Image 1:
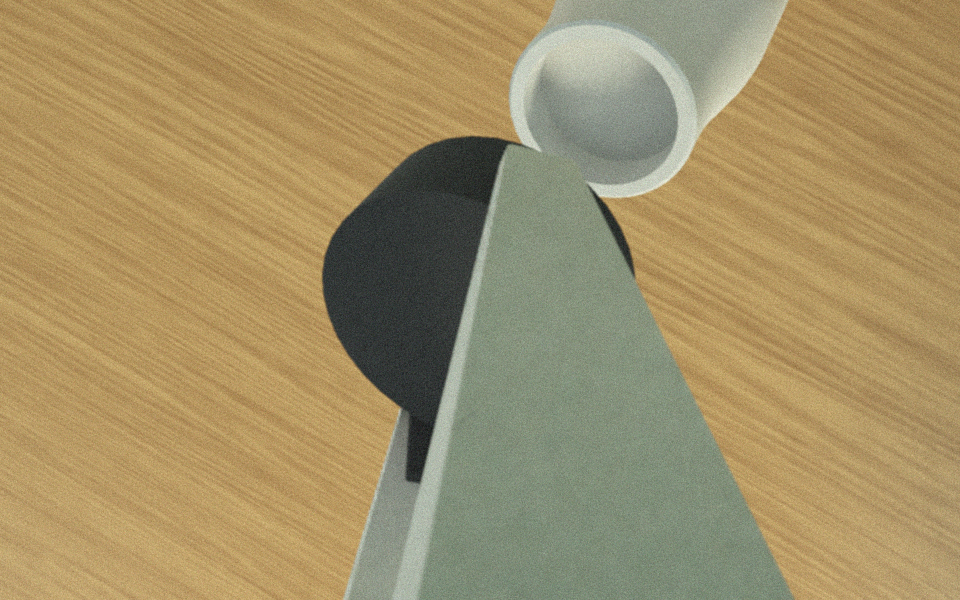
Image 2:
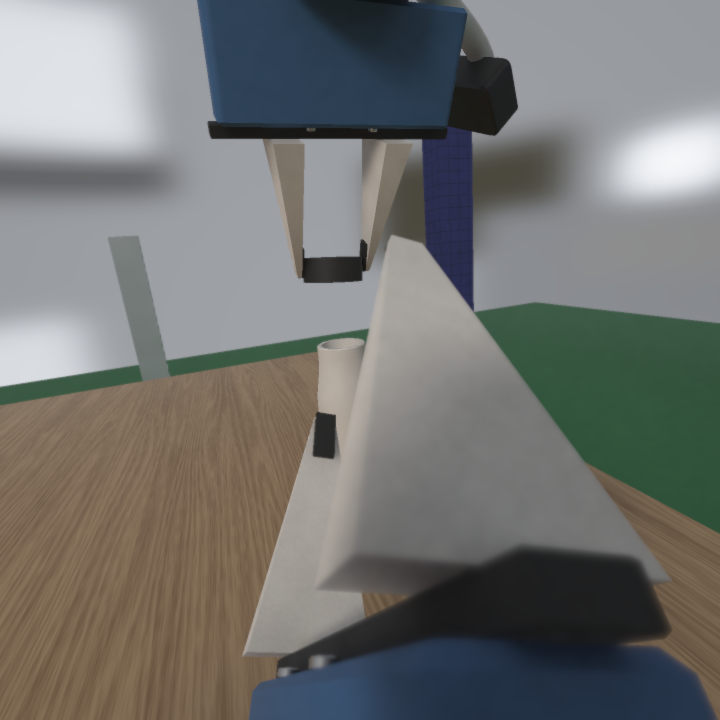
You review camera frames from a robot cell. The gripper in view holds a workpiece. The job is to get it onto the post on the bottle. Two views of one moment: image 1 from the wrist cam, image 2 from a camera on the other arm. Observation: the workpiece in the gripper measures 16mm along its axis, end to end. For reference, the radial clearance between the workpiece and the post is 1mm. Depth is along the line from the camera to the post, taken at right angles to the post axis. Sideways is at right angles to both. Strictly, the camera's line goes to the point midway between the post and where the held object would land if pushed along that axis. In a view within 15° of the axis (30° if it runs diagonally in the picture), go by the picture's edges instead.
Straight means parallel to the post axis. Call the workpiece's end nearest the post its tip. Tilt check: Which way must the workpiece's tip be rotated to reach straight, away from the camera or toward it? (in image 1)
The tip must be rotated 4° toward the camera.
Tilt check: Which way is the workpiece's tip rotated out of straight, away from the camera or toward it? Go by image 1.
The tip is rotated 4° away from the camera.
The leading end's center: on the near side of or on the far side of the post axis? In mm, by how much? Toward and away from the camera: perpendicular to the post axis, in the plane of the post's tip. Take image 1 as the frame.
Far side, 1.2 mm
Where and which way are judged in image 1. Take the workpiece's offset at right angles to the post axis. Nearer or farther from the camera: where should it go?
nearer
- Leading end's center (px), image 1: [499, 263]
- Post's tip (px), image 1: [598, 115]
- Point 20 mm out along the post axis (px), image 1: [559, 174]
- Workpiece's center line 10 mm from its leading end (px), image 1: [472, 302]
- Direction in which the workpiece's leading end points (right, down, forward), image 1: [0.39, -0.55, 0.74]
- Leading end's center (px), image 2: [333, 281]
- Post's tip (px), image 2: [341, 343]
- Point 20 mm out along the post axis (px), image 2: [338, 315]
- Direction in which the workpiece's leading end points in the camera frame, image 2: [0.03, 0.97, 0.23]
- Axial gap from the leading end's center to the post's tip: 43.3 mm
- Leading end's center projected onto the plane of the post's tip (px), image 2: [339, 343]
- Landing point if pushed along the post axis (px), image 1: [595, 120]
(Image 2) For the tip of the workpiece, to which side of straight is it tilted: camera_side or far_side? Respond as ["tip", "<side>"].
["tip", "camera_side"]
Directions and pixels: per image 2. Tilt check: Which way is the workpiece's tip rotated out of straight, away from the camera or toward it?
The tip is rotated 2° toward the camera.
